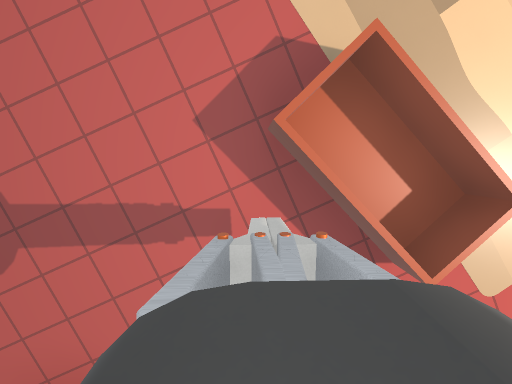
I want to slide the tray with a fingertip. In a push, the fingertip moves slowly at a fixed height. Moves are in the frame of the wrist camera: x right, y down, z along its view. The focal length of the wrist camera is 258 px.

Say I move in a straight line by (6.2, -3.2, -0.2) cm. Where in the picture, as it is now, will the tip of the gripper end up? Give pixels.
(377, 175)

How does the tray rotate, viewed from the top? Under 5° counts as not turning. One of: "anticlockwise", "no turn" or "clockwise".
no turn

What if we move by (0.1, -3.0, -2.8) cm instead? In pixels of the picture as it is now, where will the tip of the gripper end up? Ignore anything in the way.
(269, 176)

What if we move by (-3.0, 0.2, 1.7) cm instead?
(216, 231)

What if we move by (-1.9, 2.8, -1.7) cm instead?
(229, 294)

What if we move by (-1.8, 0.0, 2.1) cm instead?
(236, 227)
